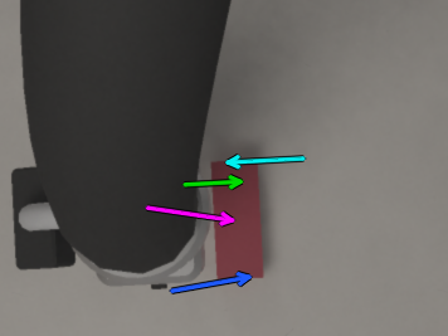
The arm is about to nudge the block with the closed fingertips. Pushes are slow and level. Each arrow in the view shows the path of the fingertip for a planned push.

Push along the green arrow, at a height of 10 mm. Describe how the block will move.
It slides, and turns clockwise by about 25° (seen from above).
